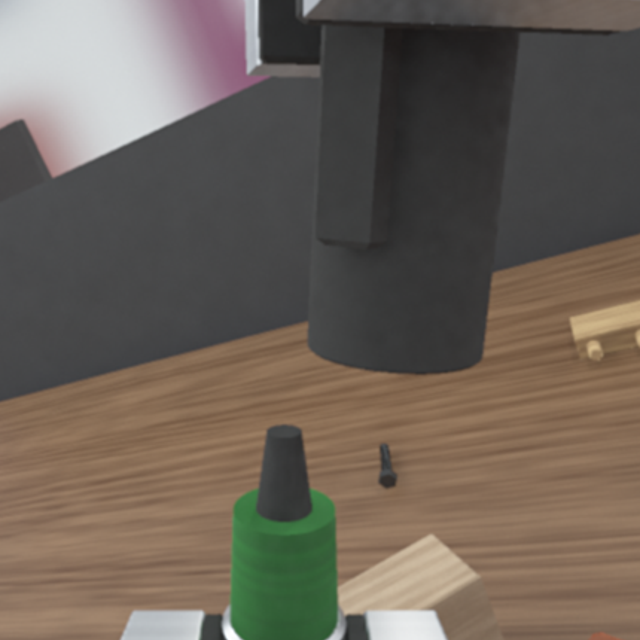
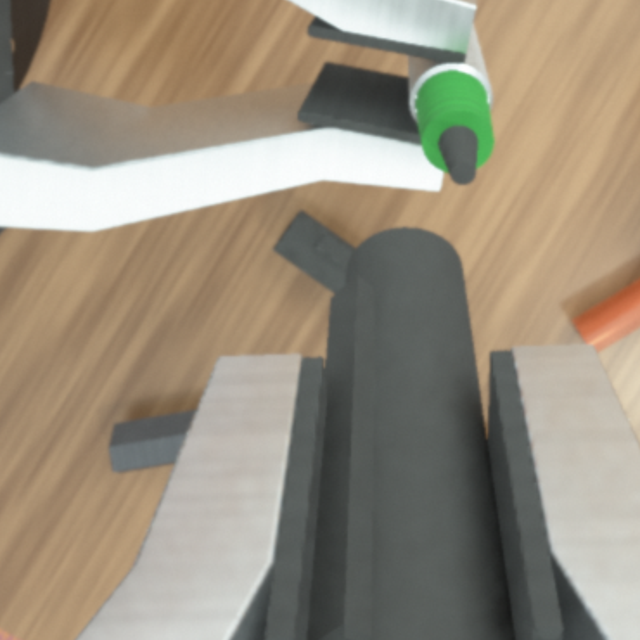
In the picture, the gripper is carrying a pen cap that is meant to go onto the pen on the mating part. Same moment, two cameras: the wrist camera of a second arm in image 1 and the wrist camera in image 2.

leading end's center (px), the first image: (393, 351)
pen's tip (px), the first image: (284, 430)
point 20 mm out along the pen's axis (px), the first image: (284, 214)
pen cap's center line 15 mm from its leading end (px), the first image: (408, 159)
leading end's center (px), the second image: (404, 272)
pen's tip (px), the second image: (463, 174)
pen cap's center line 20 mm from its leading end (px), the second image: (410, 412)
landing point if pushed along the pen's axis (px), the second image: (403, 225)
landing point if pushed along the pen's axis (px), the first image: (388, 459)
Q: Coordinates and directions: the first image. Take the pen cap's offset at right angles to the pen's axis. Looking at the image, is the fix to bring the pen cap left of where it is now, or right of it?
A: The fix is to bring it left.
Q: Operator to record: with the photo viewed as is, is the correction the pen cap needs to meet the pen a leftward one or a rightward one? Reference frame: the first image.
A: Leftward
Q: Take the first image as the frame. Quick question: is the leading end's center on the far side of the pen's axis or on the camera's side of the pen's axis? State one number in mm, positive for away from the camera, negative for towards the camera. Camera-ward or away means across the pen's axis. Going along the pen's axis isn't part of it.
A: -5.6
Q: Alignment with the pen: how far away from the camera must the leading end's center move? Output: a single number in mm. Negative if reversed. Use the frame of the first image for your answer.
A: 5.6
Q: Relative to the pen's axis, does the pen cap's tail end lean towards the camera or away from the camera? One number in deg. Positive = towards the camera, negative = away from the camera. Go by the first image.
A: -1
